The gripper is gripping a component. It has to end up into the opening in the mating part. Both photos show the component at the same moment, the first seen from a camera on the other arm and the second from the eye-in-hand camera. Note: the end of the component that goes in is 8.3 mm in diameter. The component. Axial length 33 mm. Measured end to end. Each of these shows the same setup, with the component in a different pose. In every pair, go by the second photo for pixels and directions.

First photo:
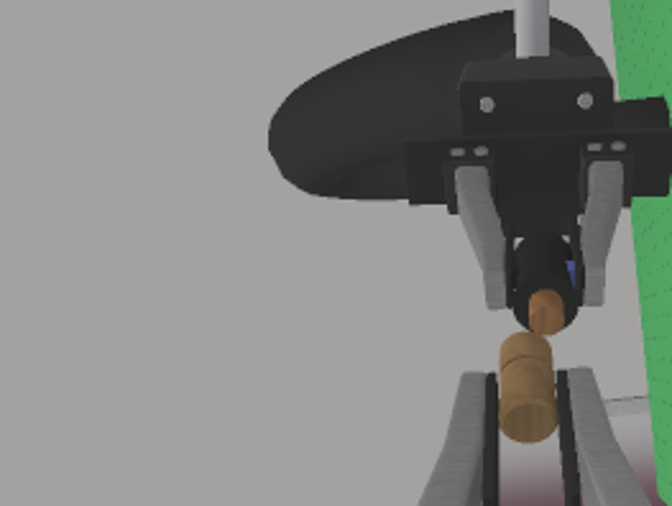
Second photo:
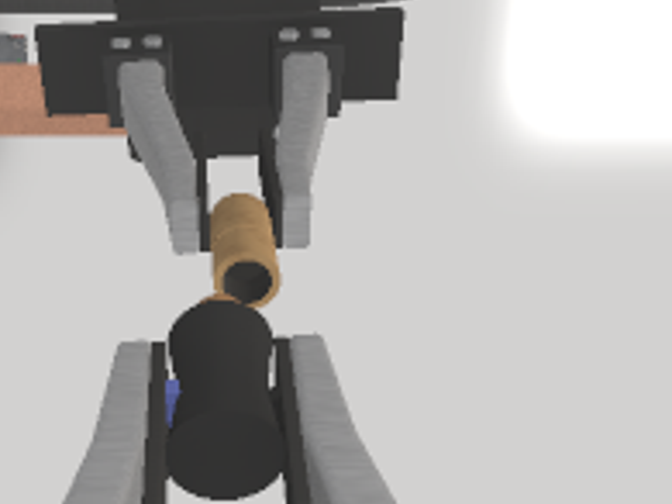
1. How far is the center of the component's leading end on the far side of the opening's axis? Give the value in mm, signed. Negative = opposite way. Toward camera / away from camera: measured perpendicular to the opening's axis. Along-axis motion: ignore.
-1
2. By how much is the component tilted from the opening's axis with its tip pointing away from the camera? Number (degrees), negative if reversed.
-2
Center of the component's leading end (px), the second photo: [219, 314]

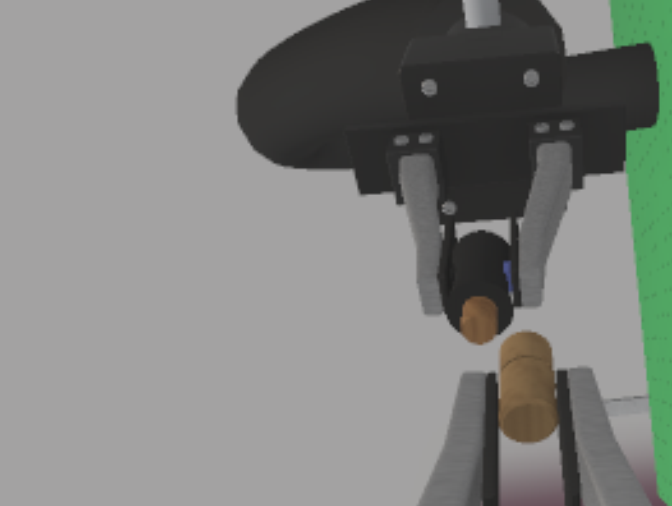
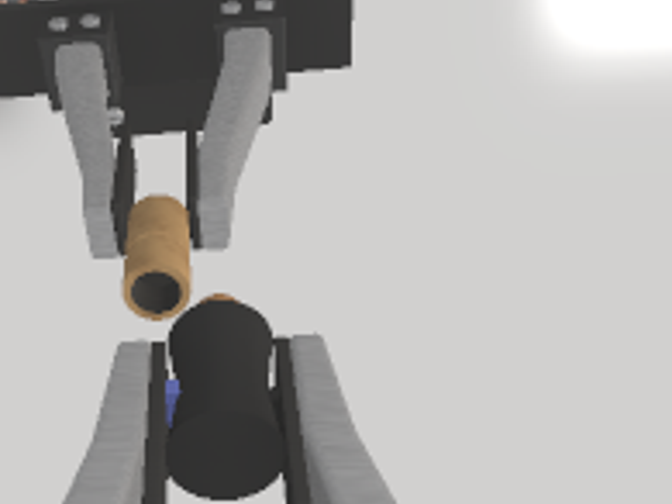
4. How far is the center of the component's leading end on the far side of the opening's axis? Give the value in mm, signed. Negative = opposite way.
-2
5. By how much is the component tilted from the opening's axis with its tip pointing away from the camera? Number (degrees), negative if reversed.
+2
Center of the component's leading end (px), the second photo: [219, 314]

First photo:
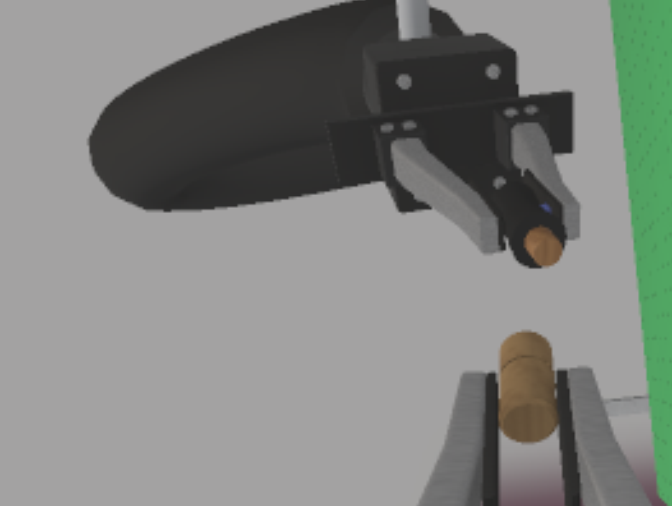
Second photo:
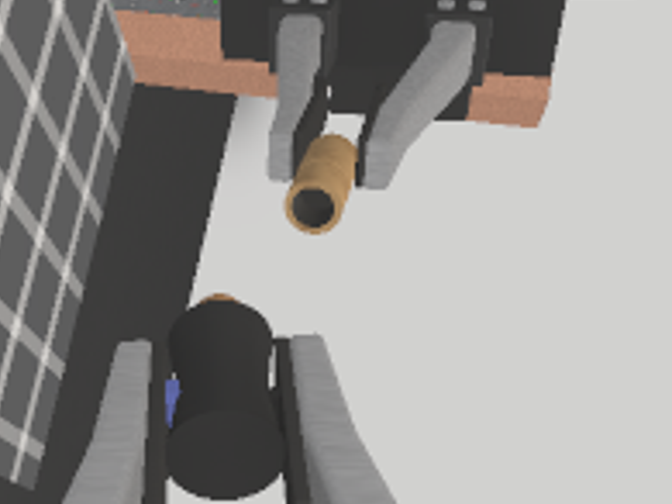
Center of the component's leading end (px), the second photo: [219, 314]

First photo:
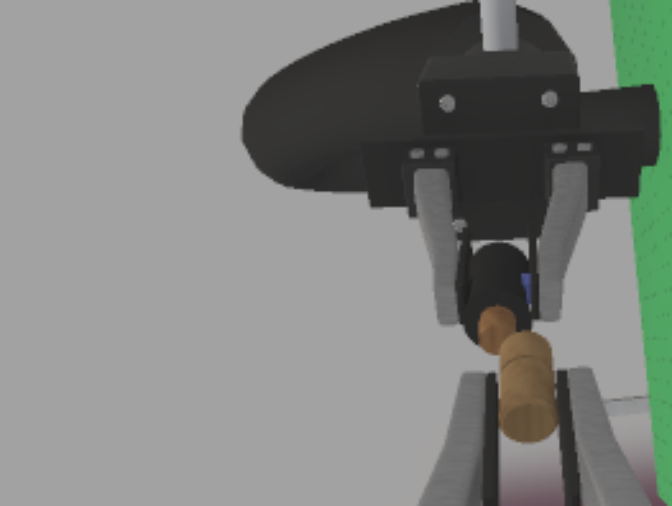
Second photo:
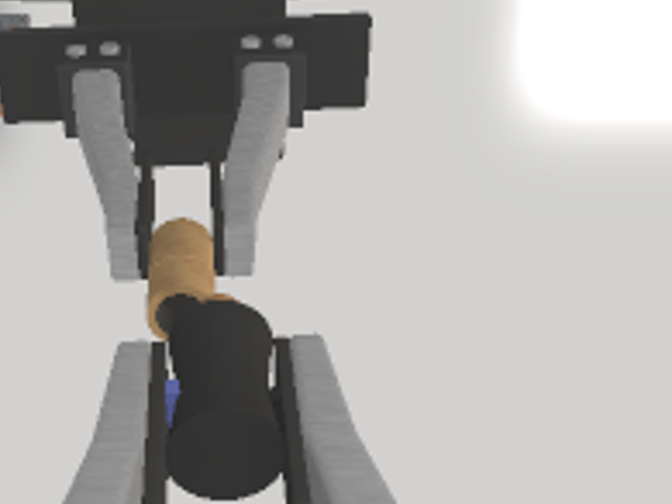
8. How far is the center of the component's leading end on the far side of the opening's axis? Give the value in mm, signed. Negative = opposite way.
-2
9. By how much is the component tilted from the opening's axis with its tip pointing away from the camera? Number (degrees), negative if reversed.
-1
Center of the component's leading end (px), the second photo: [219, 314]

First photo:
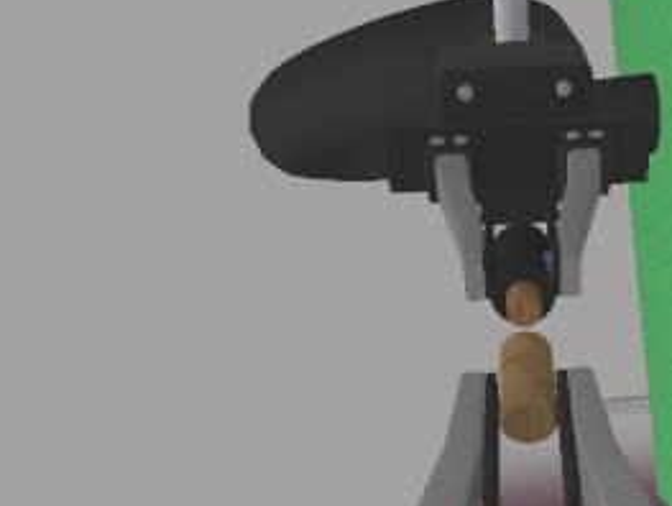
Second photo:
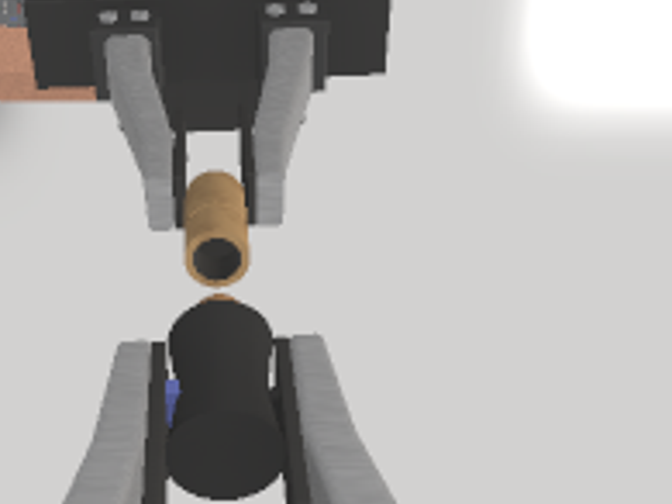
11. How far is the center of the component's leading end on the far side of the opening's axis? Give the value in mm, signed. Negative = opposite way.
0
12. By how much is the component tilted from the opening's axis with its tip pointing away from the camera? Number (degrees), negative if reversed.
0
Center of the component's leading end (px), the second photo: [219, 314]

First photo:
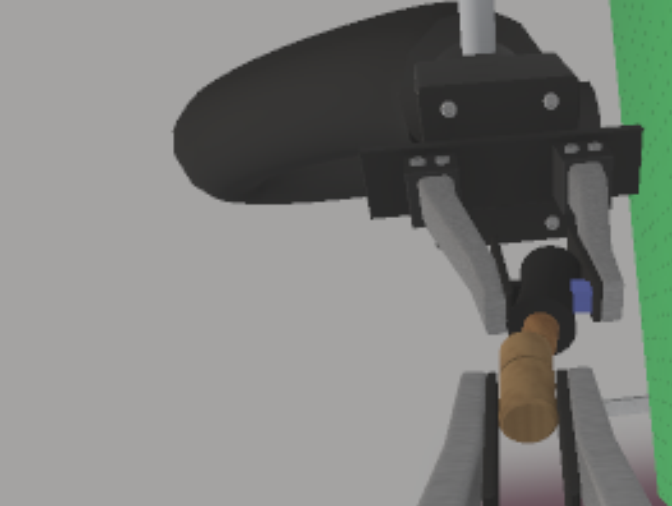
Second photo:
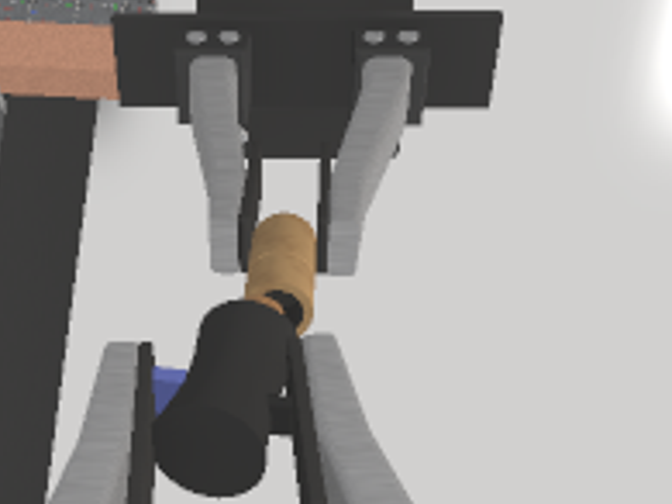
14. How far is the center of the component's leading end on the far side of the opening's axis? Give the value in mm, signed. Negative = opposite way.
0
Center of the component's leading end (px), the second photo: [260, 316]
